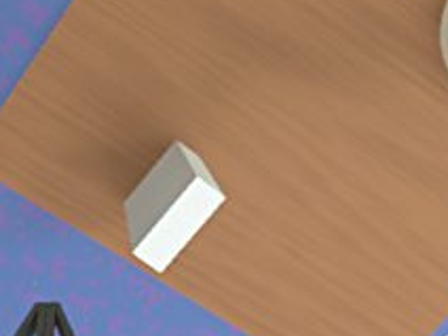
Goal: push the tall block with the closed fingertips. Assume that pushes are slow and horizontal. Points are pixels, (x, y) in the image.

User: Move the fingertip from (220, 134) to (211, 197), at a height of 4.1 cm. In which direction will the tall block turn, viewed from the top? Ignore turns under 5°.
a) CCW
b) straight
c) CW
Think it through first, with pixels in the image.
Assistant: In the image, it goes mostly down.
The center of mass is at (169, 200). Projected to the push's height, it's at (172, 208).
The push's line passes right of the center of mass.
Pushing down, right of the center of mass, turns it clockwise.
Answer: c
